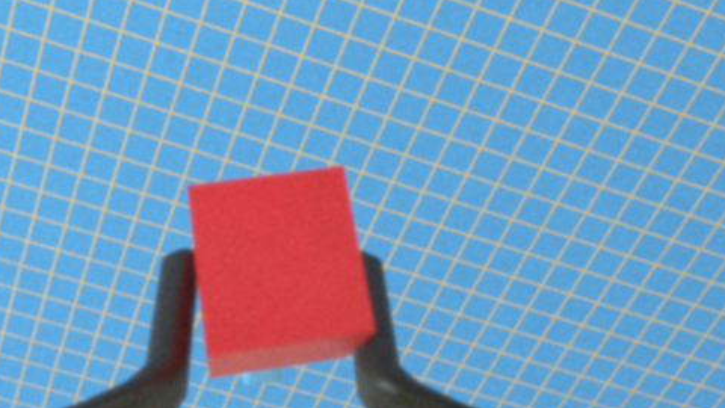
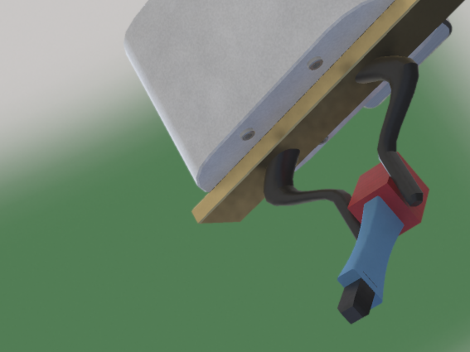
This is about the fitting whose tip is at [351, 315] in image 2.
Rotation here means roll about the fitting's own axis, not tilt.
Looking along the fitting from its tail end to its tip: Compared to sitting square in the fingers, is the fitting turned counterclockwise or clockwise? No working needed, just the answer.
counterclockwise

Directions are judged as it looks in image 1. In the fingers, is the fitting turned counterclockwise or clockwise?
counterclockwise
